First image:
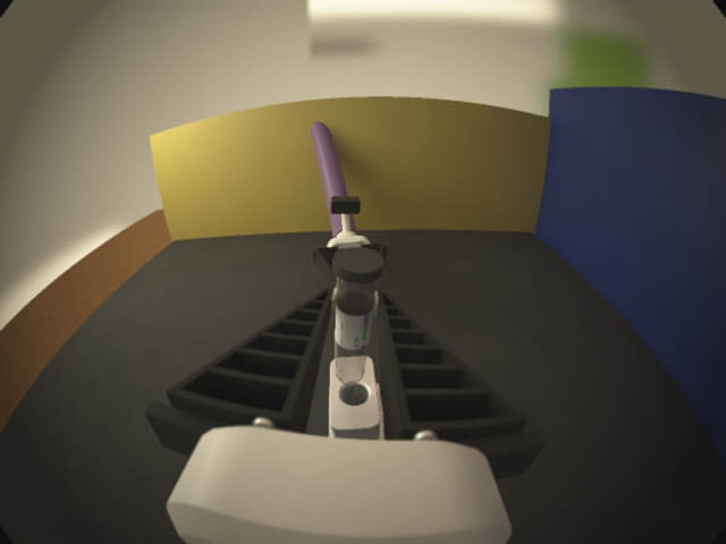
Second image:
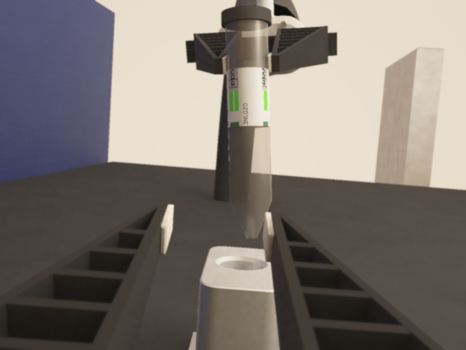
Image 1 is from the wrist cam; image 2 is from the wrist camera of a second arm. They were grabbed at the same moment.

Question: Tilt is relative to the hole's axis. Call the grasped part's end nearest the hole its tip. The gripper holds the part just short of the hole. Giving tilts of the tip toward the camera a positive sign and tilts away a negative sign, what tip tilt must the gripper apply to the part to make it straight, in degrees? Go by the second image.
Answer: -4°
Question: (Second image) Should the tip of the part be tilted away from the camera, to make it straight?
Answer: Yes
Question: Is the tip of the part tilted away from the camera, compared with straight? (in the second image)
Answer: No
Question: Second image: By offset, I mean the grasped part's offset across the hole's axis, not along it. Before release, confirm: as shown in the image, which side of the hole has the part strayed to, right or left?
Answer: Right
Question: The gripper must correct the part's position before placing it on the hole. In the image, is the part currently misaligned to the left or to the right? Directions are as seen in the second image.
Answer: To the right
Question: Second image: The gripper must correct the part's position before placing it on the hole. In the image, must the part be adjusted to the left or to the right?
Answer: To the left
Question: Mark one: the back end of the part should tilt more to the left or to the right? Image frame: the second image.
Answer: right
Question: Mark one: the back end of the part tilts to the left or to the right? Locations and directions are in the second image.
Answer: left
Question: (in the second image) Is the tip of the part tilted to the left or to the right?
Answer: The tip is tilted to the right.
